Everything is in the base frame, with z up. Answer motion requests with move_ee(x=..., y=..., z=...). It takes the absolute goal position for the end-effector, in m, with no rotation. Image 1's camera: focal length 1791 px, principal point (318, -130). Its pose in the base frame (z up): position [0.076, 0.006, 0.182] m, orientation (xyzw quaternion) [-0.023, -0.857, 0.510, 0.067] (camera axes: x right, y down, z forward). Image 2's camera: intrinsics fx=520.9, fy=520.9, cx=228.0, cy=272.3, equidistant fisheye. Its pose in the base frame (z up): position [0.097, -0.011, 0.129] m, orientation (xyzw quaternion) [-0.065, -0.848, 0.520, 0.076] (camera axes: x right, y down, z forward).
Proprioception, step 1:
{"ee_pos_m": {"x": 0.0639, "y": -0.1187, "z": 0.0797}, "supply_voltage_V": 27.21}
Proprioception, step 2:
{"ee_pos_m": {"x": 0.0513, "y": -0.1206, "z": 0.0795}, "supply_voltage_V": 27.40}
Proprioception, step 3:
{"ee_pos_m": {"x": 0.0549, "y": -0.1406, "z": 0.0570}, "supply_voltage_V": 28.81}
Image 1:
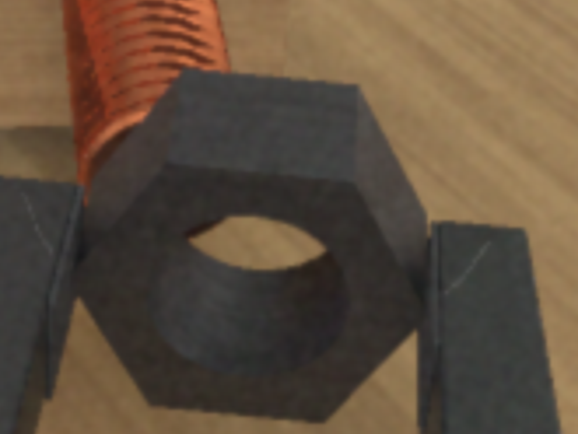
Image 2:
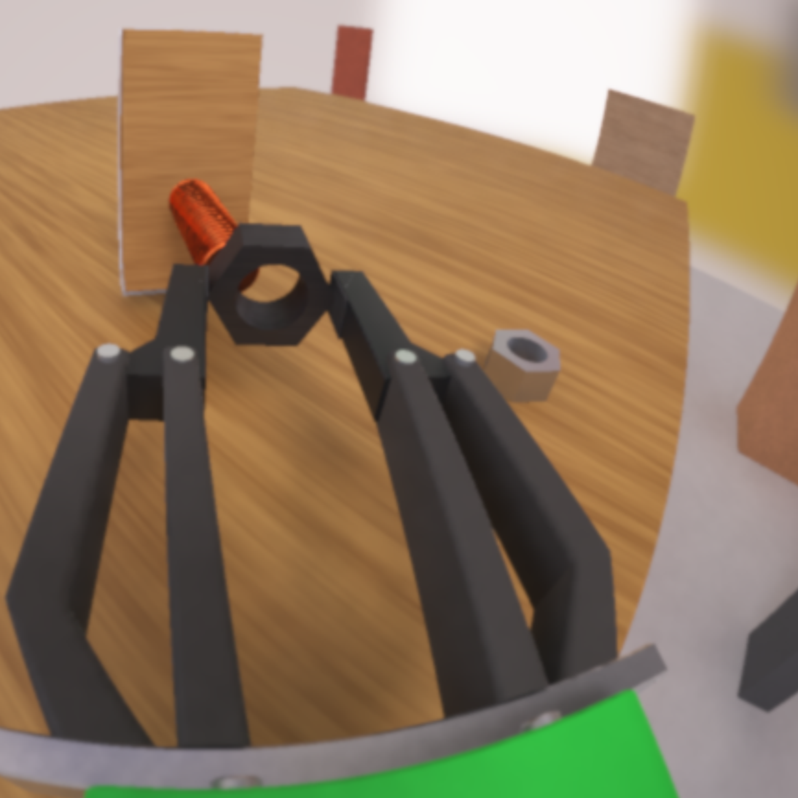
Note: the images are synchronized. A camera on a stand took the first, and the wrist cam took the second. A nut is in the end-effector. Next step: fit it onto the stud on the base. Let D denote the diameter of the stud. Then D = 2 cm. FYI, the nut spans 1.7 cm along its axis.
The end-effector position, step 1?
{"x": 0.0639, "y": -0.1187, "z": 0.0797}

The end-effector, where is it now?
{"x": 0.0549, "y": -0.1406, "z": 0.0570}

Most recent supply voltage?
28.81 V

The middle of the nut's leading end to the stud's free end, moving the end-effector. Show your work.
Now at {"x": 0.0549, "y": -0.1406, "z": 0.0570}
Move by {"x": 0.0101, "y": -0.0034, "z": -0.0008}
x: 0.0549 + 0.0101 = 0.0650
y: -0.1406 - 0.0034 = -0.1440
z: 0.0570 - 0.0008 = 0.0562
=> move_ee(x=0.0650, y=-0.1440, z=0.0562)
